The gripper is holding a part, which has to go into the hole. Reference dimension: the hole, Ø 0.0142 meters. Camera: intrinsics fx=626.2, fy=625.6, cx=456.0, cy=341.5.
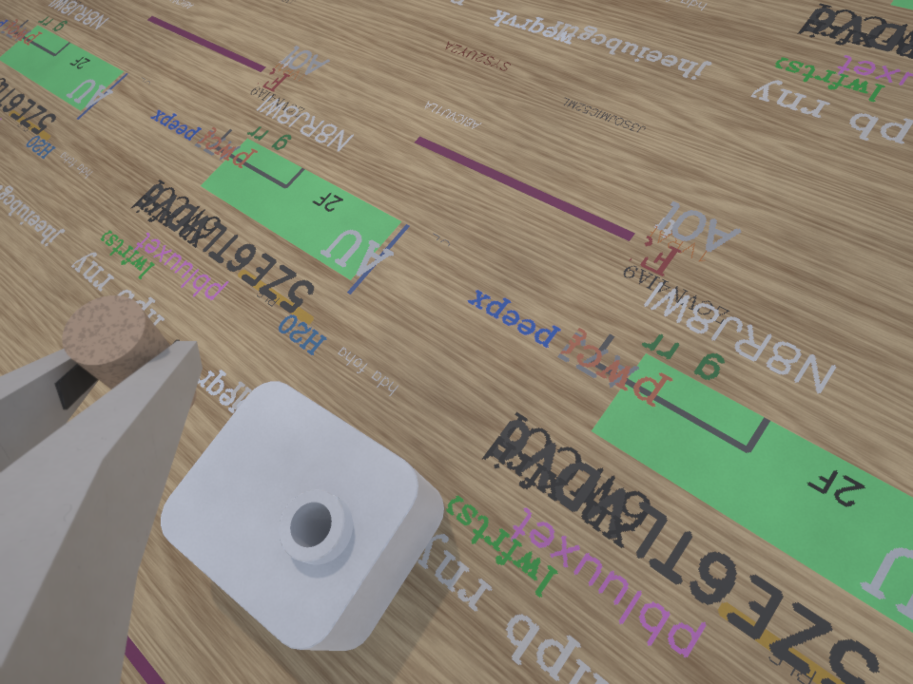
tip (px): (172, 398)
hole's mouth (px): (310, 524)
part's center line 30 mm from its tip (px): (107, 332)
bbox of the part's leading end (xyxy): [148, 377, 196, 419]
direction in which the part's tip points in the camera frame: [0.00, 0.48, 0.88]
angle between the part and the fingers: 55 degrees
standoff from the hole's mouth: 76.0 mm
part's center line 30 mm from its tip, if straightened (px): (71, 338)
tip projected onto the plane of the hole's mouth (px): (315, 481)
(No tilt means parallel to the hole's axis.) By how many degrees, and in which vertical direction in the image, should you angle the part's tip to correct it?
7° up
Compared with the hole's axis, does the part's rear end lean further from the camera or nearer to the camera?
nearer
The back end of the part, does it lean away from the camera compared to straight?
No
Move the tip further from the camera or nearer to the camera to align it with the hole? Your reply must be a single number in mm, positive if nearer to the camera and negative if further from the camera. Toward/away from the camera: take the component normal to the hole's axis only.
6.2
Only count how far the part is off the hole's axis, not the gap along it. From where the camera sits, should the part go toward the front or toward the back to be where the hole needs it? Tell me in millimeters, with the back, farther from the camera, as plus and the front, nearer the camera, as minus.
-6.2 mm
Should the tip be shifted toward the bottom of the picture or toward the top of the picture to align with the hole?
down
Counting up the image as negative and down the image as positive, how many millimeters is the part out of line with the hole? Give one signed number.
-12.4 mm
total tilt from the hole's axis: 13 degrees
